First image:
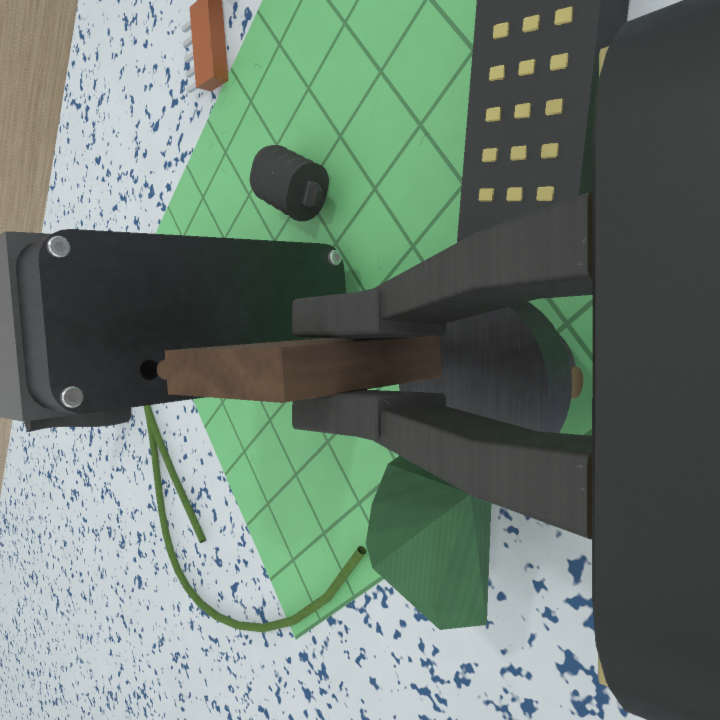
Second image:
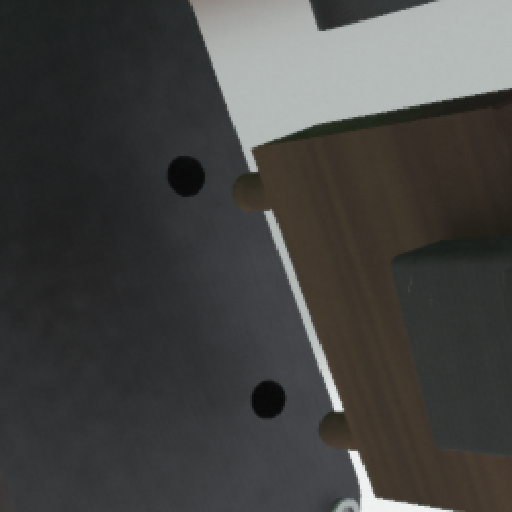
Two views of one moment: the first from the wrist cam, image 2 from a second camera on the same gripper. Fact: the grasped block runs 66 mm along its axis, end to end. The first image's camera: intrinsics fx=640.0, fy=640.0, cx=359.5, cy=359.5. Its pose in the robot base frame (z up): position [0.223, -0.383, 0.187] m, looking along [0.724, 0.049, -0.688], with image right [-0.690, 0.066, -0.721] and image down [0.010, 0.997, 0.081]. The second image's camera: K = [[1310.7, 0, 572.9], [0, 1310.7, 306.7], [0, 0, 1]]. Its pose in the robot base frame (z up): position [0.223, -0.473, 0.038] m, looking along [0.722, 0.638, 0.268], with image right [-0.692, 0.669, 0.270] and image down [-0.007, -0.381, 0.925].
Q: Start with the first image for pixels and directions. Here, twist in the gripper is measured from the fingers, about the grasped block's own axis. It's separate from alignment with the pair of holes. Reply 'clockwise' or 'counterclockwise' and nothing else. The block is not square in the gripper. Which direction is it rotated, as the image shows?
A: counterclockwise
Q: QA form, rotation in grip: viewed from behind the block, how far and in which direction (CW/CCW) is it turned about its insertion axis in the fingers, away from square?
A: 5.1° CCW
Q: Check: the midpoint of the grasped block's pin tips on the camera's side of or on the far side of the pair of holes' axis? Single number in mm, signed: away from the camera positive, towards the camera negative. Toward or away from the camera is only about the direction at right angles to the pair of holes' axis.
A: -3.7
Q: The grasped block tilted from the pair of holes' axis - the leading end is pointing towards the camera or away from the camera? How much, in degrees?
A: Towards, 0.4°
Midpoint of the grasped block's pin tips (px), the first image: (222, 363)
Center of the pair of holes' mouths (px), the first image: (204, 364)
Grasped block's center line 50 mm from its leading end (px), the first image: (328, 364)
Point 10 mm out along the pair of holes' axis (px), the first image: (220, 364)
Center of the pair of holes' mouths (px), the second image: (228, 290)
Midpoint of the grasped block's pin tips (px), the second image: (291, 313)
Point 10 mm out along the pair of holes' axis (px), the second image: (260, 290)
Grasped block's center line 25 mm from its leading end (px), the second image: (388, 314)
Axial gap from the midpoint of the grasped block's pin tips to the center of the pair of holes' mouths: 17.6 mm
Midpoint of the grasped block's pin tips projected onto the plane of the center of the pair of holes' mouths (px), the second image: (233, 312)
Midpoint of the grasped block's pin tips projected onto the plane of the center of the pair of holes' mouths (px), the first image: (194, 364)
